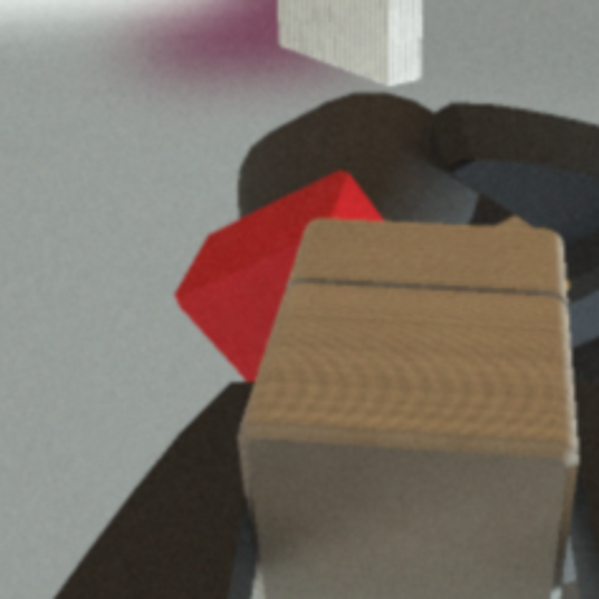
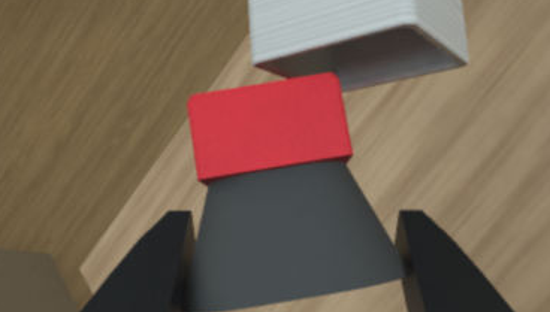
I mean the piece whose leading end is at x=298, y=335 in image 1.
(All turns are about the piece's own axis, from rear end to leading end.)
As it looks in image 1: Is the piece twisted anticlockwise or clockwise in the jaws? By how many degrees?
0 degrees
